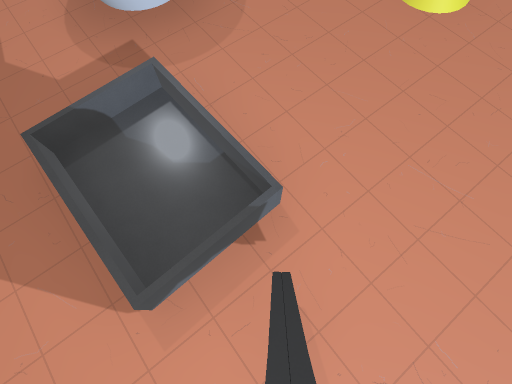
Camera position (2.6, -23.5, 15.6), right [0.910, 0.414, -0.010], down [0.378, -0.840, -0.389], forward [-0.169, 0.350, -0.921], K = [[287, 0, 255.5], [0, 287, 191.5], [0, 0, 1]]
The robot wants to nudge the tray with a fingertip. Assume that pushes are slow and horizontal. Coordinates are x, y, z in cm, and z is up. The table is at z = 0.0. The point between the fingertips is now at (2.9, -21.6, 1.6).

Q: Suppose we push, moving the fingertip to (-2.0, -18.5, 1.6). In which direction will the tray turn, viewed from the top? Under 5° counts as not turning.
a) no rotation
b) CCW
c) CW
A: b

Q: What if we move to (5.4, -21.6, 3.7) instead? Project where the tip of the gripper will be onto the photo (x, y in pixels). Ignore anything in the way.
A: (344, 298)
